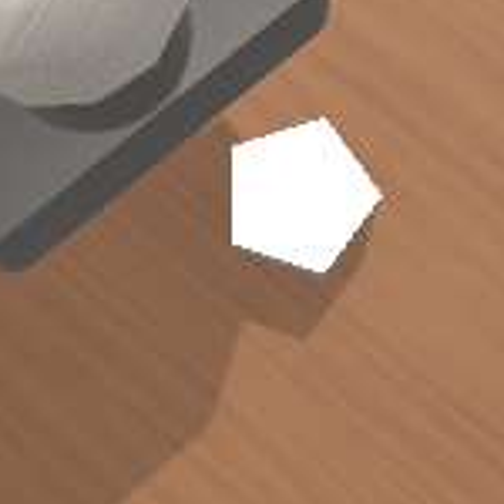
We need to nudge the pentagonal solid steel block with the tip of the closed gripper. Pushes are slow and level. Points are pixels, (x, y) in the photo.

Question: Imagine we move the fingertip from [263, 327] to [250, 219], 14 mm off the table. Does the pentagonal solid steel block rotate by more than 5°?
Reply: Yes.
